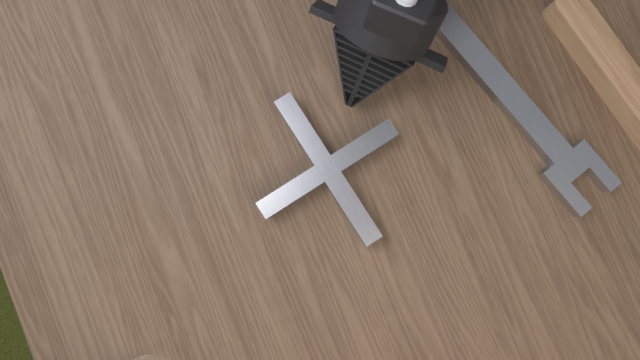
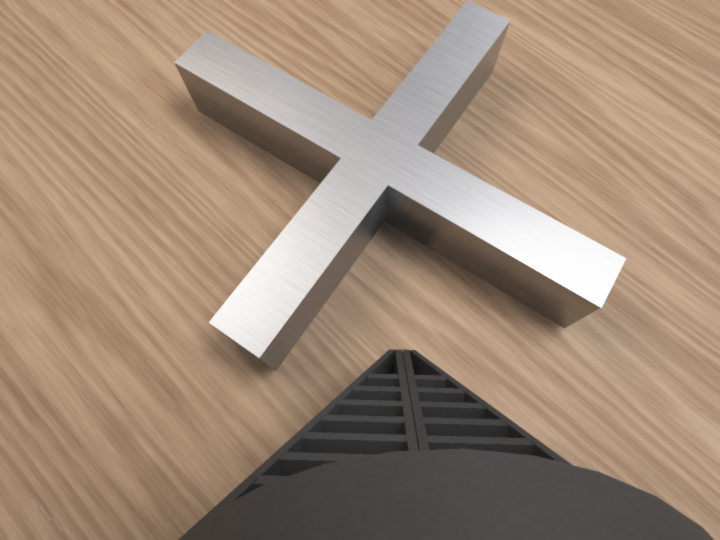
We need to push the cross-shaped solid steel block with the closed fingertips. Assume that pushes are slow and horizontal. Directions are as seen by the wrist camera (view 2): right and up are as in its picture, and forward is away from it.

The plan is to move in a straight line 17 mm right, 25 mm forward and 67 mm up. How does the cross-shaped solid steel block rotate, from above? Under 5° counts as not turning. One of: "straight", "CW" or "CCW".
CCW

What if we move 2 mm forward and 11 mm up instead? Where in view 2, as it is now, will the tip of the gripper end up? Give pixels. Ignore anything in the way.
(400, 336)

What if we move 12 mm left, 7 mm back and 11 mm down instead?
(358, 423)

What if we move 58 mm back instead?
(433, 462)
